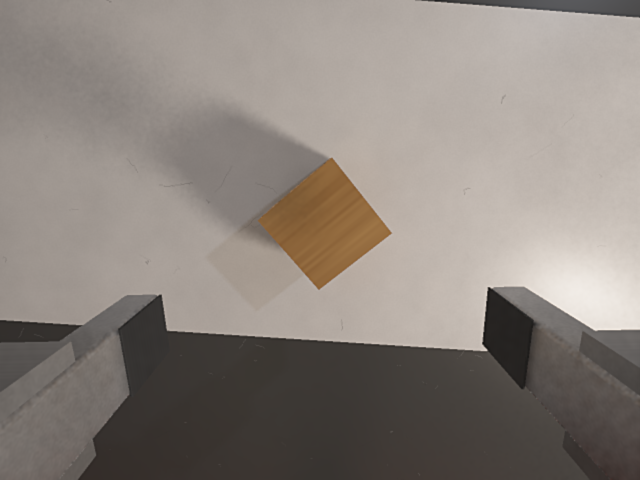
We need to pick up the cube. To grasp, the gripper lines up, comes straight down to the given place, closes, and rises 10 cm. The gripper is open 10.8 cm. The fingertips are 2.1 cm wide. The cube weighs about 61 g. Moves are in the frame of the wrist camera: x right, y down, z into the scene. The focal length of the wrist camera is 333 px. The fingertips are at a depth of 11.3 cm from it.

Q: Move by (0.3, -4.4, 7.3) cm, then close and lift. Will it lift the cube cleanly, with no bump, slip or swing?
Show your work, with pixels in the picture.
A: Open fingertips: (231, 212) and (424, 207)
Their height above the table: 2.1 cm
Way in: clear.
The fingers overlap it by 2.5 cm from their tips.
Width at the pads: 6.5 cm
Once gripped, the pads press on it head-on.
Weight: about 61 g
Center of mass: (324, 218), 0.4 cm horizontally from the middle of where it's gripped
The pads can hold that.
Answer: Yes.

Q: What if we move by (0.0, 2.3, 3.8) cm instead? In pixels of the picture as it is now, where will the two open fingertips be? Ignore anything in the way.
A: (204, 352) and (442, 347)

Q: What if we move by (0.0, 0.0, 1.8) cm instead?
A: (187, 311) and (461, 305)

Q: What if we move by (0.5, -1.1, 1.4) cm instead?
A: (196, 284) and (480, 278)

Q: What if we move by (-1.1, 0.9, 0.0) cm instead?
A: (132, 350) and (450, 344)
